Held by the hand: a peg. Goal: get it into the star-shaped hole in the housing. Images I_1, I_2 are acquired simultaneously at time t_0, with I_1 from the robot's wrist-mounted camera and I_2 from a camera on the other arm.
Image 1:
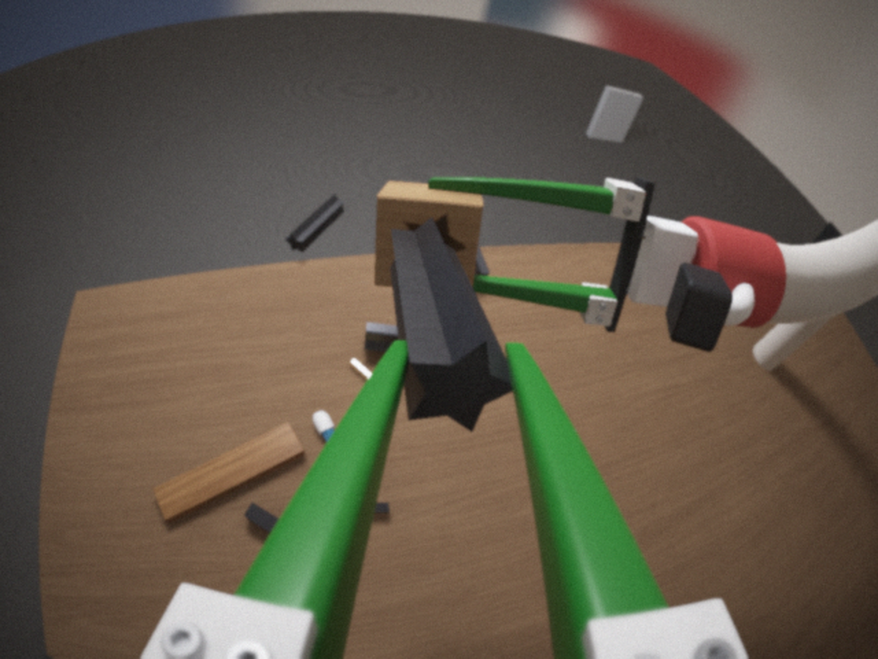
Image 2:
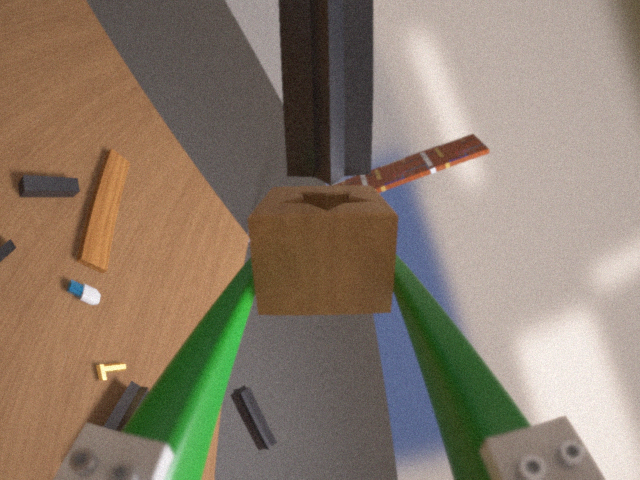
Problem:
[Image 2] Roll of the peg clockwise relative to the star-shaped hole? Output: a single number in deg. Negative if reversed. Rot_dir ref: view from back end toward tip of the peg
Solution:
-1
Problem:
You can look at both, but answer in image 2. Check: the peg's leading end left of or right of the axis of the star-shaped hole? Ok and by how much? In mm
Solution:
Right, 1 mm
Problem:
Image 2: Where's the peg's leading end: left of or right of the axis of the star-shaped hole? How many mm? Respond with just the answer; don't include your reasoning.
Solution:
Right, 1 mm
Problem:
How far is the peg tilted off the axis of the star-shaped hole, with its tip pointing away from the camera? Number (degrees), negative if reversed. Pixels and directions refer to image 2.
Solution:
+11
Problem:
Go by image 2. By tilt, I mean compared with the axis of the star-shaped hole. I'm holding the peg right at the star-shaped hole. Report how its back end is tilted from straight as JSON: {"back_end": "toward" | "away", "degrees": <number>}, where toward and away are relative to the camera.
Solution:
{"back_end": "toward", "degrees": 11}
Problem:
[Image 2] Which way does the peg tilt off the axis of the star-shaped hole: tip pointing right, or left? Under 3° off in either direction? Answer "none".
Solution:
none
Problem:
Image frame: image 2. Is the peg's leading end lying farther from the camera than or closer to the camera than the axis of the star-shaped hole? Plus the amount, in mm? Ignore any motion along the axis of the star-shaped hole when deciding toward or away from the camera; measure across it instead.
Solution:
Farther, 6 mm
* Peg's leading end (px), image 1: (419, 248)
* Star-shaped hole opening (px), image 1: (432, 245)
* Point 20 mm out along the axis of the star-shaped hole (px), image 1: (429, 260)
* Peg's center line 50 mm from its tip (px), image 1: (433, 296)
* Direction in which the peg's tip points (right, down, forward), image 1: [-0.14, -0.52, 0.84]
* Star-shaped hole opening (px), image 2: (326, 198)
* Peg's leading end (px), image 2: (328, 170)
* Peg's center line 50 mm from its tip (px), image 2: (326, 40)
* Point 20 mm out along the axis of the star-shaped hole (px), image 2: (325, 145)
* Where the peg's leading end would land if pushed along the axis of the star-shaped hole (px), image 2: (329, 195)
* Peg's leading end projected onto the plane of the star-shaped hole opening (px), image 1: (421, 241)
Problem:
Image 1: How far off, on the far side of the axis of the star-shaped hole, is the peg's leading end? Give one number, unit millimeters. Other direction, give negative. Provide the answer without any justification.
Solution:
0
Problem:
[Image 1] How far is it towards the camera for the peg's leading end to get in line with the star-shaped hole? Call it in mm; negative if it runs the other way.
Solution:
0
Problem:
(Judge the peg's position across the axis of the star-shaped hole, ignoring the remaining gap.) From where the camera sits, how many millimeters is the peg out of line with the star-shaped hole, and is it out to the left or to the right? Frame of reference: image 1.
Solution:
6 mm, to the left
